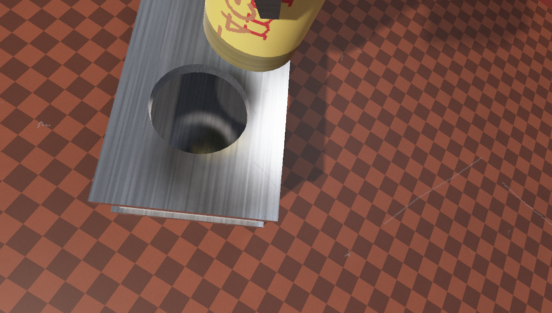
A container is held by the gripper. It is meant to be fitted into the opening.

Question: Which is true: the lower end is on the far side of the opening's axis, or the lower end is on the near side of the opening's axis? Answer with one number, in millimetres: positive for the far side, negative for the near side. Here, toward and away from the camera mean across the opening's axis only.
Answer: 18.6

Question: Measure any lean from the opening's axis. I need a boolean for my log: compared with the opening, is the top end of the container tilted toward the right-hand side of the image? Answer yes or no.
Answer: yes

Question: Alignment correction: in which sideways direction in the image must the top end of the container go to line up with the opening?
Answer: Left

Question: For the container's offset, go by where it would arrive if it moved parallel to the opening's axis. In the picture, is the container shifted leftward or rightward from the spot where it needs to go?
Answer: It's shifted rightward.

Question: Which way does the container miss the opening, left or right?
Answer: right
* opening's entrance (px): (200, 107)
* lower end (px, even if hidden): (251, 33)
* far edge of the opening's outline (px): (207, 65)
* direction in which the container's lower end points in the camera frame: [-0.28, 0.29, 0.91]
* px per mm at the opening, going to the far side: 2.4

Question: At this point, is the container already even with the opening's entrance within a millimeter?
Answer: no
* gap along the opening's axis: 24.2 mm
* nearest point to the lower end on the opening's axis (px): (201, 73)
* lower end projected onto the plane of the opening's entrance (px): (242, 71)
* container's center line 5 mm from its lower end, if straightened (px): (253, 23)
